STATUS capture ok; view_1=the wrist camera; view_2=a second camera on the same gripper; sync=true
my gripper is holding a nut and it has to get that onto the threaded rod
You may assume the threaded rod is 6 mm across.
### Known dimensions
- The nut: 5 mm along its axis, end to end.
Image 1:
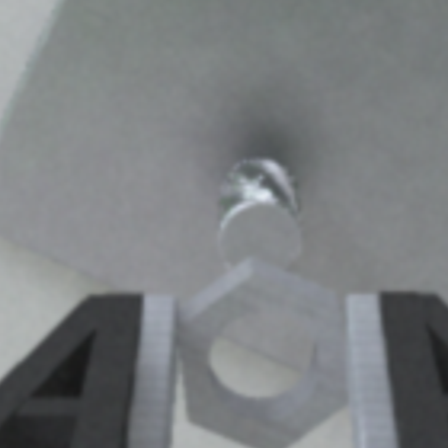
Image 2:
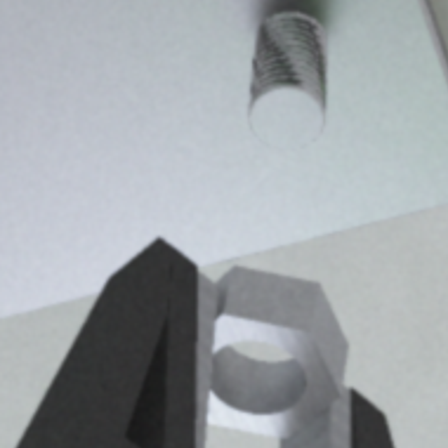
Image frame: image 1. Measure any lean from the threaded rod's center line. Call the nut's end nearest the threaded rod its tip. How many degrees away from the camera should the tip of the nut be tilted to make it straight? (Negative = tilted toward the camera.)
-6°

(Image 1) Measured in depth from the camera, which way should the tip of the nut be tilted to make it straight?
Toward the camera

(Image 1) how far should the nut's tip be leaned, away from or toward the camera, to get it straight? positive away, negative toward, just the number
-6°

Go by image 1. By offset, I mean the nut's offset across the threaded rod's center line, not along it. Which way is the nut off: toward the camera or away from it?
Toward the camera, 1 mm.

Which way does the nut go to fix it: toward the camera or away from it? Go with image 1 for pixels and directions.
Away from the camera, 1 mm.

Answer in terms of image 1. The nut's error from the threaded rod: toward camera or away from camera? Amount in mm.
Toward camera, 1 mm.
